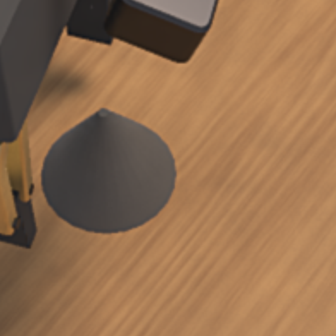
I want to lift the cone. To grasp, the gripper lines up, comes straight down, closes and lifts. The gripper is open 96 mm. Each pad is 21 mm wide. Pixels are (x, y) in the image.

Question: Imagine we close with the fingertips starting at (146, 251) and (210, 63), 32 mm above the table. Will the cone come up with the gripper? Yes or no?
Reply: No
